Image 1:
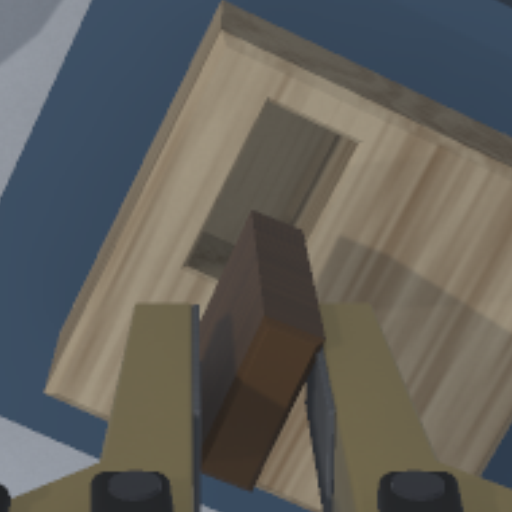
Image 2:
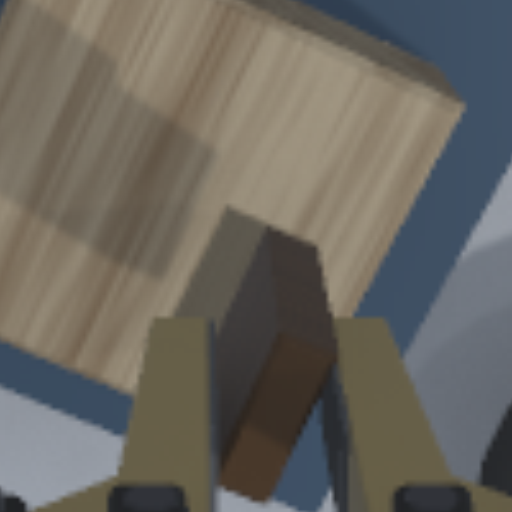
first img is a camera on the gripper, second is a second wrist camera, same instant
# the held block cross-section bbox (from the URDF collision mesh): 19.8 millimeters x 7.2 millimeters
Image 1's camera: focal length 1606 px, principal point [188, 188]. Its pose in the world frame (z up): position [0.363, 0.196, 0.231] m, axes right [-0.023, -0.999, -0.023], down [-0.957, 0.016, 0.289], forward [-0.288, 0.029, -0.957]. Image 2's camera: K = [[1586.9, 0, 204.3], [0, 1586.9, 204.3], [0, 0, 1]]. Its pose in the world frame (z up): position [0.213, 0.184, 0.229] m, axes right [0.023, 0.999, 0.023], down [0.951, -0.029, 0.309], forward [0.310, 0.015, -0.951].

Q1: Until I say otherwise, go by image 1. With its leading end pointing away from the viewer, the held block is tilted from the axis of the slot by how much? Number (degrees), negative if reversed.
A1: -1
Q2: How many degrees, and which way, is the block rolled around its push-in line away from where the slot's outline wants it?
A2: 2° counterclockwise.
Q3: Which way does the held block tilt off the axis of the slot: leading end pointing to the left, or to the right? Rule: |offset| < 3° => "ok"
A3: ok
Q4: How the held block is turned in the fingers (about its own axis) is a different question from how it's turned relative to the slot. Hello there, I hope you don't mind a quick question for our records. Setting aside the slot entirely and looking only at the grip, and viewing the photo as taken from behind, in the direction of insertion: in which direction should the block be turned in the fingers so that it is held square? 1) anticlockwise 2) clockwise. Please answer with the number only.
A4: 1
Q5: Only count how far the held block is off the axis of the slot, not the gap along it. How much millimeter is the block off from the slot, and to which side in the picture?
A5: 4.0 mm to the left
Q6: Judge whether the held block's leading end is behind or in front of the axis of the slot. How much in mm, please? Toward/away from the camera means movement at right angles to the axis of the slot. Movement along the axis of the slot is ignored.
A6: behind, 6.1 mm
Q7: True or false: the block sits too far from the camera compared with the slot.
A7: True
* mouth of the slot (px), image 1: [271, 206]
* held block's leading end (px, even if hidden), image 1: [246, 284]
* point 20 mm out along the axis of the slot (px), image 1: [275, 254]
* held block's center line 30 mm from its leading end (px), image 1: [255, 378]
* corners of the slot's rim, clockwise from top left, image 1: [269, 102], [359, 144], [273, 306], [186, 267]
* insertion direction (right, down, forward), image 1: [0.02, -0.29, 0.96]
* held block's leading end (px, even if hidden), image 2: [261, 299]
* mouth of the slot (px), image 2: [229, 307]
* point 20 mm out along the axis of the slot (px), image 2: [235, 364]
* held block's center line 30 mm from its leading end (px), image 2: [270, 393]
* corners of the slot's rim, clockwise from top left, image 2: [226, 208], [314, 247], [233, 402], [147, 365]
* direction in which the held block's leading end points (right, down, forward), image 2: [0.00, -0.30, 0.95]
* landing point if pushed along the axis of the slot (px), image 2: [255, 264]
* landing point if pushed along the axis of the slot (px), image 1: [245, 250]
